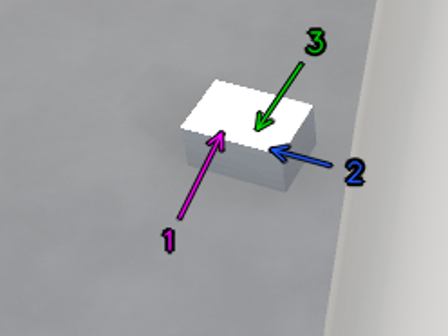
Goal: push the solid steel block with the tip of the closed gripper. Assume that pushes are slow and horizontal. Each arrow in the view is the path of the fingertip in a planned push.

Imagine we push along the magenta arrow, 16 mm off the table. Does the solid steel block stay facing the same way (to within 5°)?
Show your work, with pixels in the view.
The push goes from (179, 217) to (221, 133).
In the view, it goes mostly up.
The center of mass is at (250, 135).
The push's line passes left of the center of mass.
Pushing up, left of the center of mass, turns it clockwise.
Answer: No
